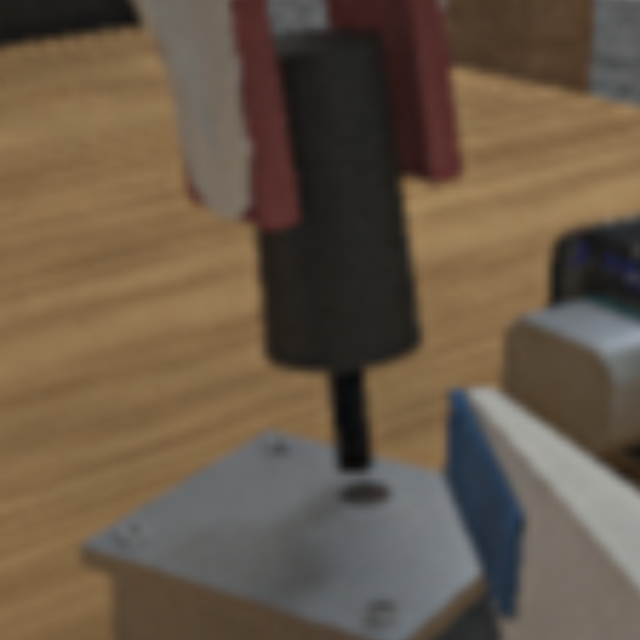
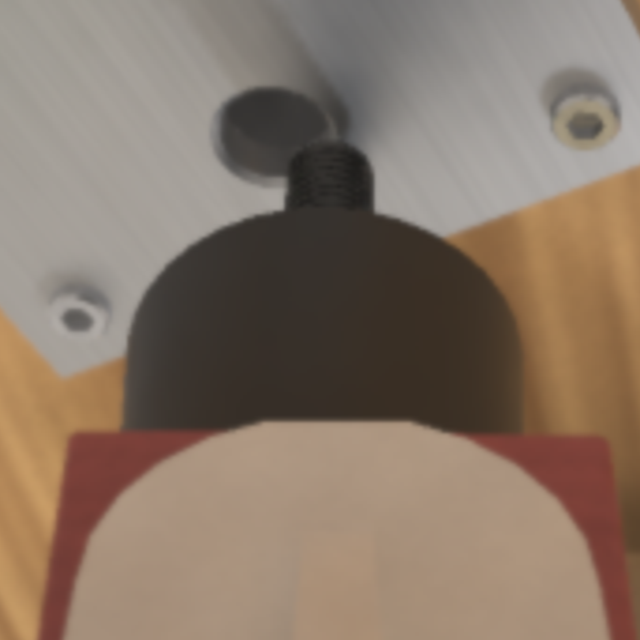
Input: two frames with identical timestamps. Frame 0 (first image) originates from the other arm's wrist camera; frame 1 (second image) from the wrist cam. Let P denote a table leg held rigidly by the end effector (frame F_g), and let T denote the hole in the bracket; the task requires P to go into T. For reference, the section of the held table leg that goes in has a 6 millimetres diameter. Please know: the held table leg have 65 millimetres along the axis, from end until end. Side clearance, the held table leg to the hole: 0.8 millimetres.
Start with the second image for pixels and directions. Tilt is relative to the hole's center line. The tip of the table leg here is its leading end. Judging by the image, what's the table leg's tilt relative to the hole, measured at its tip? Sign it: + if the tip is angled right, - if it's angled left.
-3°
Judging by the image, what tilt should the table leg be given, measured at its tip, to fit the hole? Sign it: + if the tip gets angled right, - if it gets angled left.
3°
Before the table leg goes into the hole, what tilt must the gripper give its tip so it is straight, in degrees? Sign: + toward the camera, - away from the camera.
+5°
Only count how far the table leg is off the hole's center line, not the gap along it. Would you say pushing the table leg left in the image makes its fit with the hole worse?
No
